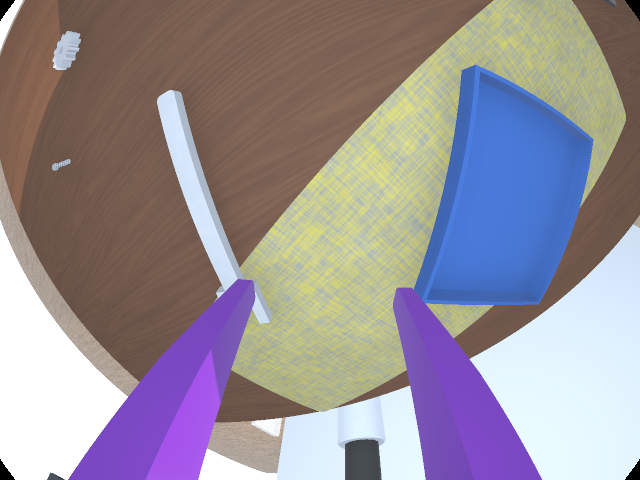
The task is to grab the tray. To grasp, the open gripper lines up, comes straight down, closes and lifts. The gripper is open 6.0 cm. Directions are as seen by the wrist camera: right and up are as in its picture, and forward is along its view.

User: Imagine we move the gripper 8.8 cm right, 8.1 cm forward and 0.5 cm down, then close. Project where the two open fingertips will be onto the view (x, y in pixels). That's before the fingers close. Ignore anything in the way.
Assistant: [396, 272] and [461, 273]

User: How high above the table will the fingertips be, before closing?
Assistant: 1.3 cm

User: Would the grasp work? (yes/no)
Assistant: yes
